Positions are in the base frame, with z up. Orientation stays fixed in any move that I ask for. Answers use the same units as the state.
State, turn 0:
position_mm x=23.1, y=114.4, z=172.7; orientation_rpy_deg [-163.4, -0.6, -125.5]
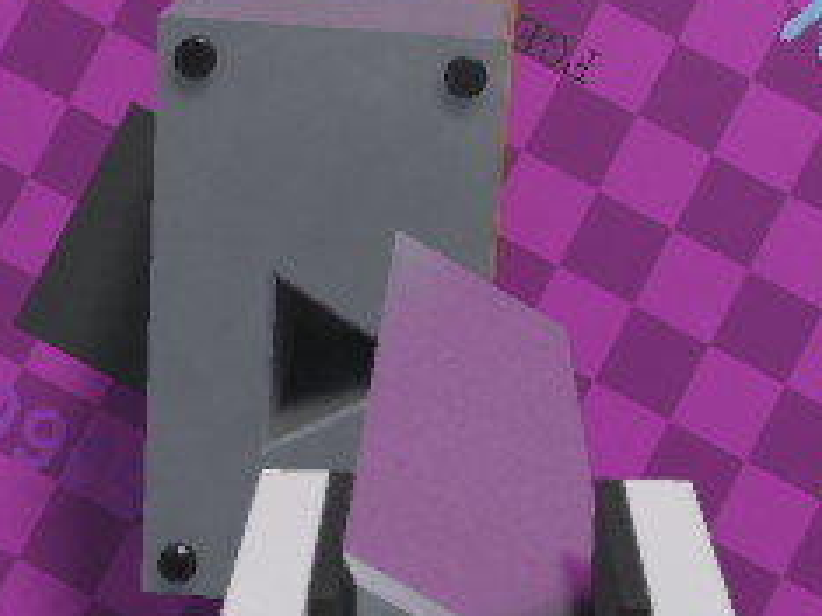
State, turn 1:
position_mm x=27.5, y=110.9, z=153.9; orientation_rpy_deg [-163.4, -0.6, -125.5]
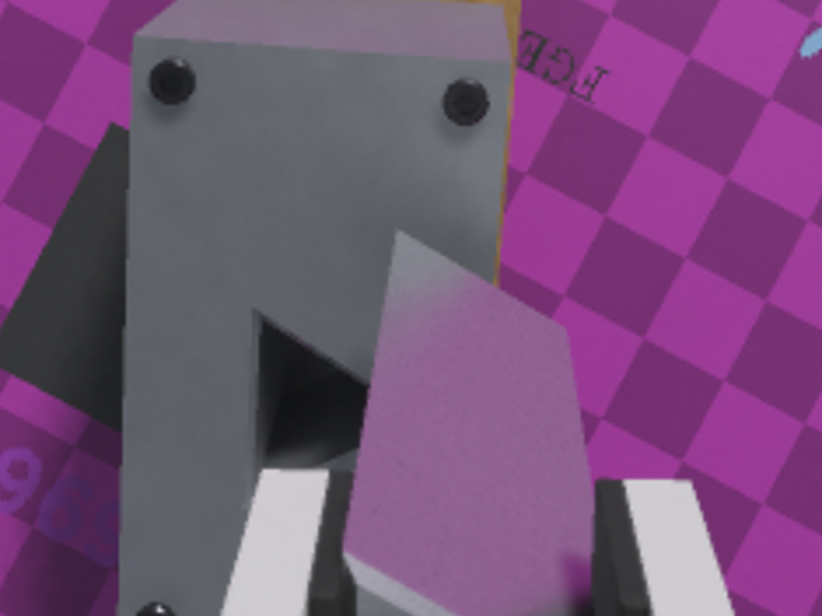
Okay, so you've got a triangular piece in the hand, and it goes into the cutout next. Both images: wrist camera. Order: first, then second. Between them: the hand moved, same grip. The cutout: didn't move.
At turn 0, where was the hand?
x=23.1, y=114.4, z=172.7
